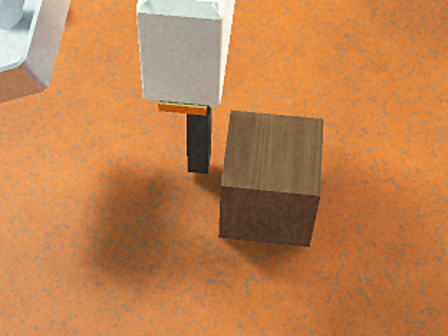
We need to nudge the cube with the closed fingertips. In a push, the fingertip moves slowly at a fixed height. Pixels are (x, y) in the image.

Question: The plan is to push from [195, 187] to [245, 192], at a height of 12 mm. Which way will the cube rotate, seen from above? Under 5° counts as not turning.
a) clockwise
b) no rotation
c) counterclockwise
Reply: b

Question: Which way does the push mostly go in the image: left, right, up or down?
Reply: right
